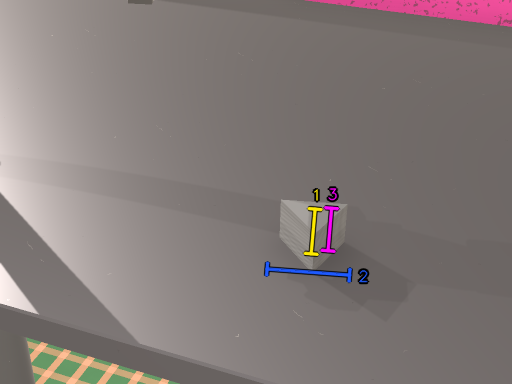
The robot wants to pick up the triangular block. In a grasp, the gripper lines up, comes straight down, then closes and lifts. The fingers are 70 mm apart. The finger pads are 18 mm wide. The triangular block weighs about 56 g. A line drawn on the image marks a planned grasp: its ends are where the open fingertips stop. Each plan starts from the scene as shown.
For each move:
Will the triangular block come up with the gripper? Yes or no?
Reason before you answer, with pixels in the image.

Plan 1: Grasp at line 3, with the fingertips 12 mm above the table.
Open fingertips: (328, 250) and (331, 208)
Way in: a finger hits the triangular block at (326, 223).
Answer: No

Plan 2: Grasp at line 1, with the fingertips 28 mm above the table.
Open fingertips: (311, 253) and (315, 209)
Way in: clear.
The fingers overlap it by 14 mm from their tips.
Width at the pads: 49 mm
Once gripped, the pads press on it head-on.
Weight: about 56 g
Center of mass: (313, 231), 8 mm horizontally from the middle of where it's gripped
The pads can hold that.
Answer: Yes
